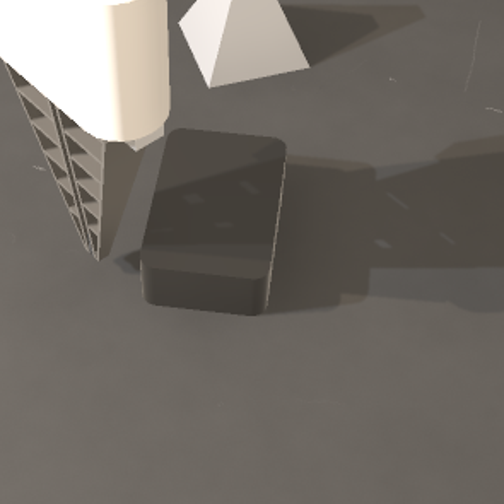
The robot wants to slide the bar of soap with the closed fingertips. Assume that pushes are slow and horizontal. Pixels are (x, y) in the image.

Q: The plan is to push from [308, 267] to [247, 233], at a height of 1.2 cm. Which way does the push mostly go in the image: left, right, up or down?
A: left

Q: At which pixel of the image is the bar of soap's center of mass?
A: [215, 219]

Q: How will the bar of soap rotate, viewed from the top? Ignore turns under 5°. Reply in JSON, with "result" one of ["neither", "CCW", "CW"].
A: {"result": "neither"}
